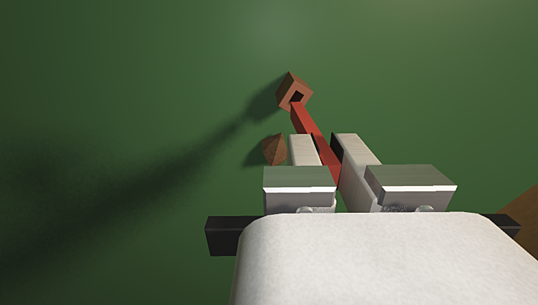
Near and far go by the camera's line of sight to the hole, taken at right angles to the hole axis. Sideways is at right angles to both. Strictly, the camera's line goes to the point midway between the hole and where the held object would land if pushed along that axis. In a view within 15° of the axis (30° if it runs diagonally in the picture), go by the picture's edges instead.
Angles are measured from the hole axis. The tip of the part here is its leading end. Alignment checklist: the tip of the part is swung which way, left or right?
left
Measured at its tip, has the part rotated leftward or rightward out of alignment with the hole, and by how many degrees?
Leftward, 2.5°
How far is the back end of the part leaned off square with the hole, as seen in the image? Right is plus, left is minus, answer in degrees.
2.5°
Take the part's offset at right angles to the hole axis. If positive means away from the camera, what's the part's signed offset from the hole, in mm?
+3 mm
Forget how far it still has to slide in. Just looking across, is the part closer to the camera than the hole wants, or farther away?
farther away
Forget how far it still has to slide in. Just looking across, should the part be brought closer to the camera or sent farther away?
closer
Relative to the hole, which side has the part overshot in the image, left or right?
Left
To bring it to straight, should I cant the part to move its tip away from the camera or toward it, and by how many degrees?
Tip away from the camera, 4.4°
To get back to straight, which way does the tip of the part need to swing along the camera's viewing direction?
Away from the camera
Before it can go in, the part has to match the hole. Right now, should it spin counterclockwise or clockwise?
clockwise
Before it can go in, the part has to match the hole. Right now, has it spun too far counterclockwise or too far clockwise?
counterclockwise
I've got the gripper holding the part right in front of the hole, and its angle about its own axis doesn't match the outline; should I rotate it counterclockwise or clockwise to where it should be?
Rotate it 31.9° clockwise.
